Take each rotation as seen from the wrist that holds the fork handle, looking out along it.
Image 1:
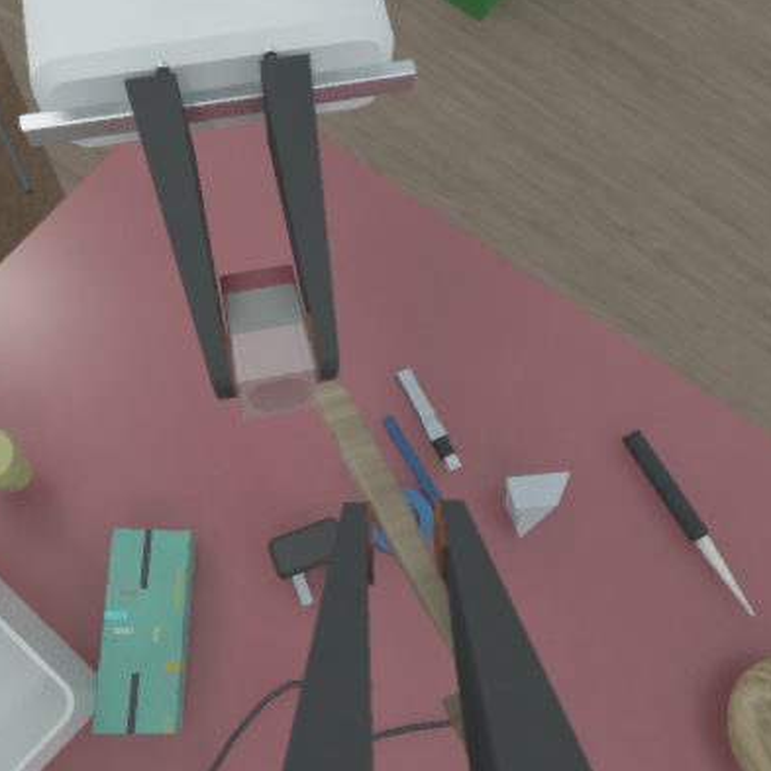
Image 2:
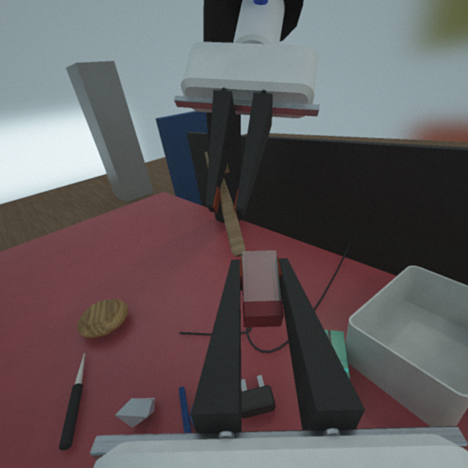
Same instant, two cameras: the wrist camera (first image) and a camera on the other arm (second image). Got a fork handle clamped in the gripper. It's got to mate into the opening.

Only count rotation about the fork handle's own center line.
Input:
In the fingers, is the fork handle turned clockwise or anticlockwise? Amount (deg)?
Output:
clockwise, 9°
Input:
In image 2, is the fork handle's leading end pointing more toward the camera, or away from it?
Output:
toward
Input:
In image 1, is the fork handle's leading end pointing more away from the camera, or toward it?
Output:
away
